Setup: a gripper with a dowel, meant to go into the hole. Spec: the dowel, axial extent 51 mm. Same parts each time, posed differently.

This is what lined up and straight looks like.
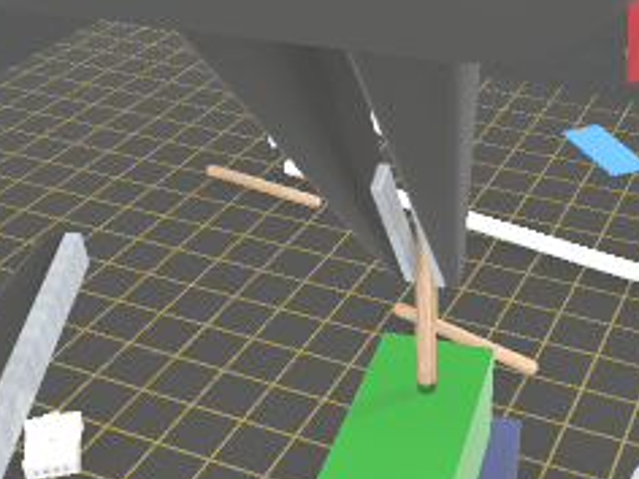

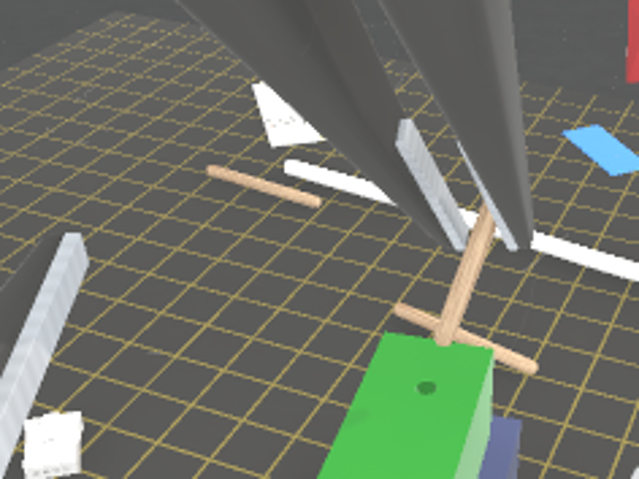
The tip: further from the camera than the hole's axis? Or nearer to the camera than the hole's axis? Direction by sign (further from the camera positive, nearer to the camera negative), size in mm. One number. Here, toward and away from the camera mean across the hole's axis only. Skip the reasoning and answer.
+0.2

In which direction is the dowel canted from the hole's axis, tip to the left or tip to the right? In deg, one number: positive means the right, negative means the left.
-15

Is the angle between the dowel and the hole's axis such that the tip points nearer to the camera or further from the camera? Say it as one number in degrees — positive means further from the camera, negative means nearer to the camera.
+5

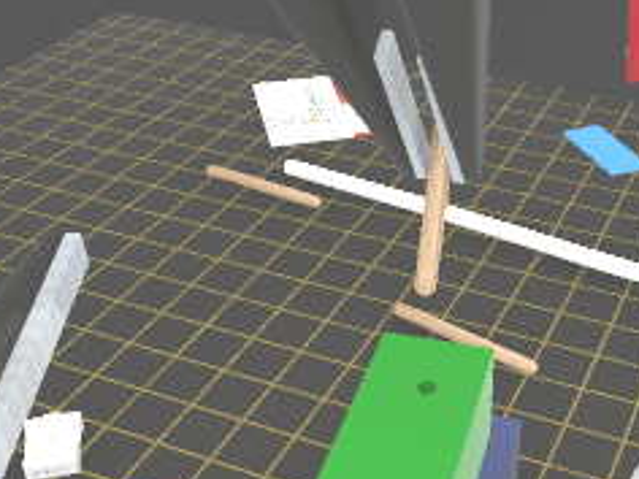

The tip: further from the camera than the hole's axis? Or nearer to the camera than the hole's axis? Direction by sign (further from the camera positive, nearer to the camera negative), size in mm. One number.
-1.9

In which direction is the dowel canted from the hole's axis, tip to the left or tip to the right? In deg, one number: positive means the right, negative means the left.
-6

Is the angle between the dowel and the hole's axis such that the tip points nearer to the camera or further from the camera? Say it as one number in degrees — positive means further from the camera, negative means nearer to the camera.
0

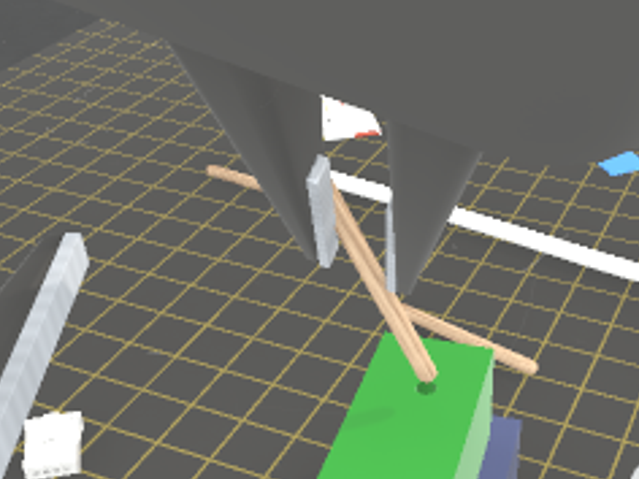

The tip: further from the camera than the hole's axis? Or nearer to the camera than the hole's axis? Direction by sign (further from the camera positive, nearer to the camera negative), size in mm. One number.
-4.0

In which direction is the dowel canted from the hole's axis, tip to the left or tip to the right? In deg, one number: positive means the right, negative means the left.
+24

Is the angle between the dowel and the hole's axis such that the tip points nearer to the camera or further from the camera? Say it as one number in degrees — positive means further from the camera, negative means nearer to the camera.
-2

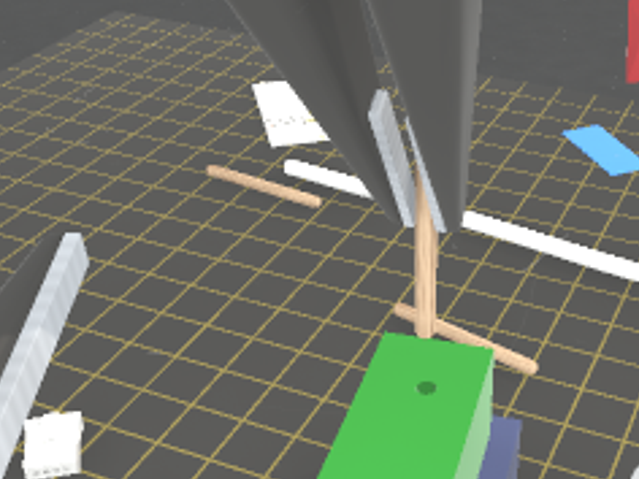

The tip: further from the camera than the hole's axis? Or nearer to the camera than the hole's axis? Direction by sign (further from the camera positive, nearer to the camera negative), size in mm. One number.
-1.3

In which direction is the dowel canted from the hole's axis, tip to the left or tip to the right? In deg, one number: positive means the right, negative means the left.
0

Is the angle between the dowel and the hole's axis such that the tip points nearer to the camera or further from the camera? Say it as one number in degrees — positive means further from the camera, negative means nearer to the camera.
0

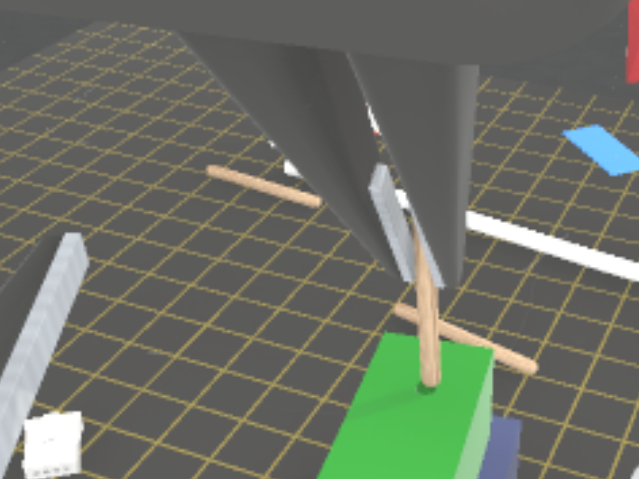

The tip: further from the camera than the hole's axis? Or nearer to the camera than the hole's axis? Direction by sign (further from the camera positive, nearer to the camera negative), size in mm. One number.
-0.3

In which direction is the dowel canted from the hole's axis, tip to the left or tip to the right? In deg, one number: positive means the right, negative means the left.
+2

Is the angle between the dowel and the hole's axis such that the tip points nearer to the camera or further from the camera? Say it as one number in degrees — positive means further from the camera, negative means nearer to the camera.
-1

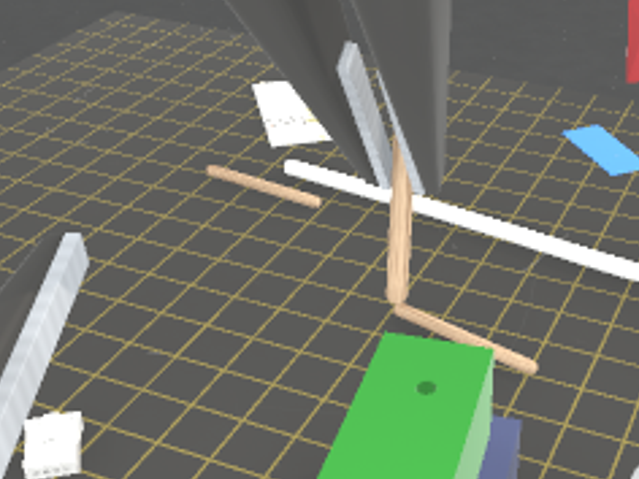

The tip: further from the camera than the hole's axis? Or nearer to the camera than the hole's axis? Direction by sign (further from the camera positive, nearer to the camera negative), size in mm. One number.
-1.3

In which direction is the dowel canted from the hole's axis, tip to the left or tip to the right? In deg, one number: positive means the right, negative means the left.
-3

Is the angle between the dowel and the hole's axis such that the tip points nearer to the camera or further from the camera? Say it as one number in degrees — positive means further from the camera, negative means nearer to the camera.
+2

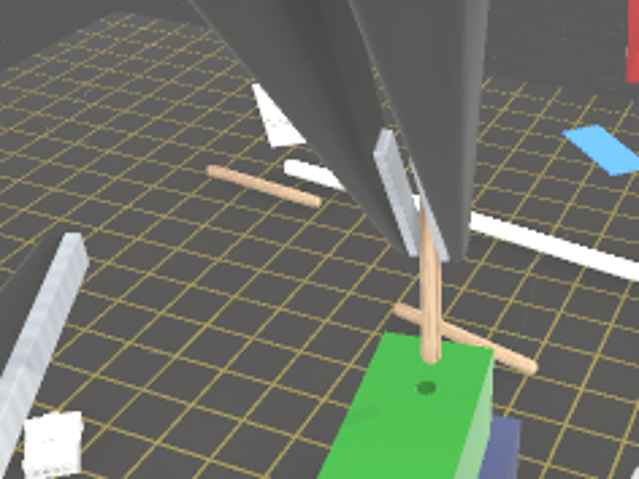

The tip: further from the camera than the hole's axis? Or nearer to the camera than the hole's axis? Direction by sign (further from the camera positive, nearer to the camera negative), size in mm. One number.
-1.6

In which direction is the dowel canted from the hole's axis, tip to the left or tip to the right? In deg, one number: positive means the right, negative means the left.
0

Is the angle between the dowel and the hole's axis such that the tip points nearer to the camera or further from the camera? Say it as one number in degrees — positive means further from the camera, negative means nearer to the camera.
0
